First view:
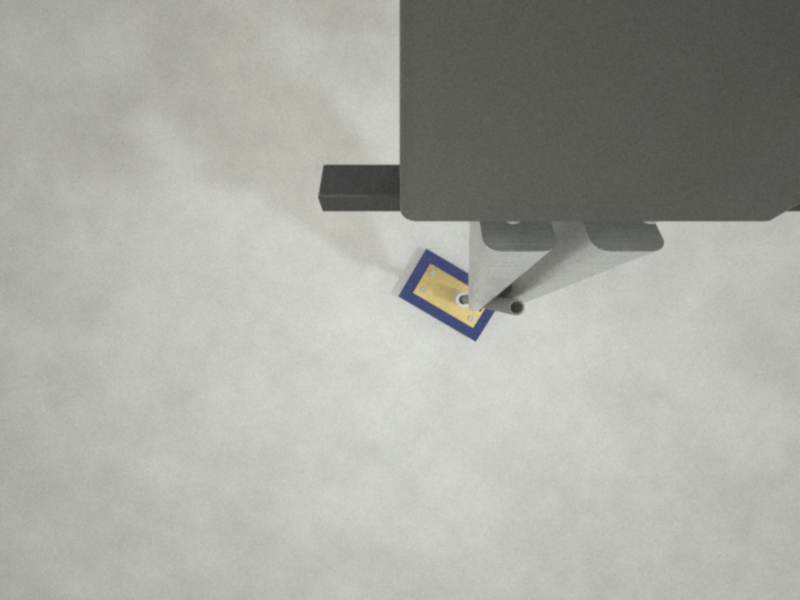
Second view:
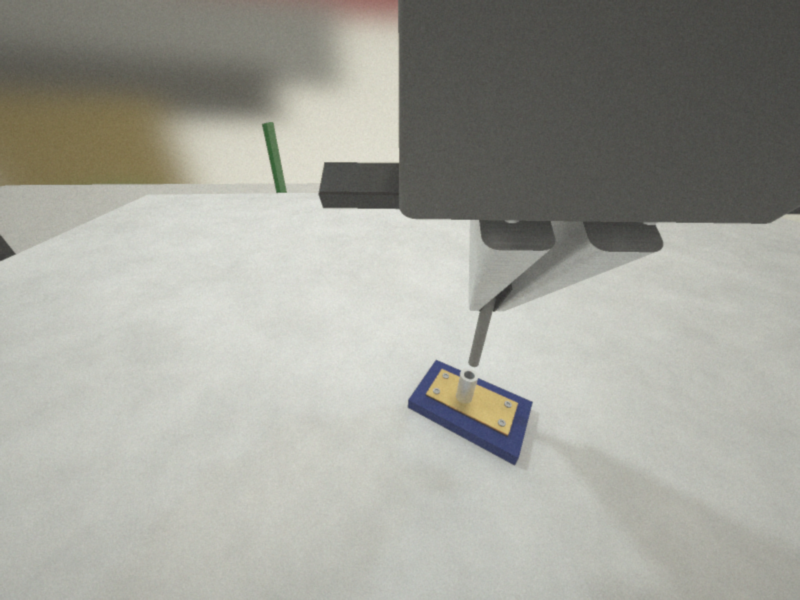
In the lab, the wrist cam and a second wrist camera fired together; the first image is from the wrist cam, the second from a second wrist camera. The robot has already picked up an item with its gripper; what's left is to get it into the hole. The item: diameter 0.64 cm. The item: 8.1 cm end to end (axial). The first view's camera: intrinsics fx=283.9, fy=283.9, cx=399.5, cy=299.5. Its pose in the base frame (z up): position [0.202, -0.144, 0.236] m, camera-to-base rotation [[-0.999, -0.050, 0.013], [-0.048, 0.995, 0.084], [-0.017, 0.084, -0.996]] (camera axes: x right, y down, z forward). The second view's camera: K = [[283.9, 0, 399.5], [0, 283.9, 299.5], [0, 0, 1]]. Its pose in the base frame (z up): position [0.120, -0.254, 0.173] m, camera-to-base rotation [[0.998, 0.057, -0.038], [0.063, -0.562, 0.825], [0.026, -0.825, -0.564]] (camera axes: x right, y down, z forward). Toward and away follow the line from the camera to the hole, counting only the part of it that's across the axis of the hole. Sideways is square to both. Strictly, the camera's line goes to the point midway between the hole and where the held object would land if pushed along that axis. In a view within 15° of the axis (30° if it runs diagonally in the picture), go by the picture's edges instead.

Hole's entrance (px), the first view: (463, 299)
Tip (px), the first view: (466, 299)
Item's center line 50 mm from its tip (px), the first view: (490, 303)
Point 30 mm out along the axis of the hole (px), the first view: (473, 303)
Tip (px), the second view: (473, 363)
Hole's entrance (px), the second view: (469, 374)
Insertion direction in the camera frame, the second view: [-0.03, 0.83, 0.56]
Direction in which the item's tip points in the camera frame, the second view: [-0.01, 0.80, 0.60]
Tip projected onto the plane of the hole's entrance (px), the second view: (470, 376)
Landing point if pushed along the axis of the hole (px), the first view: (463, 297)
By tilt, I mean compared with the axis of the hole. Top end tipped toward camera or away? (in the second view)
toward
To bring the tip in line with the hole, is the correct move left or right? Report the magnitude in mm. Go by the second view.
Left, 1 mm
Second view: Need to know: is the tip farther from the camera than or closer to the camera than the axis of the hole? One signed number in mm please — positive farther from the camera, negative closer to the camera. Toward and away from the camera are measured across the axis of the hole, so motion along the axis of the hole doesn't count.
-1
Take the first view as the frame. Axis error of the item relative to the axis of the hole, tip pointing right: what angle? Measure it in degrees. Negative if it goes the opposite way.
-1
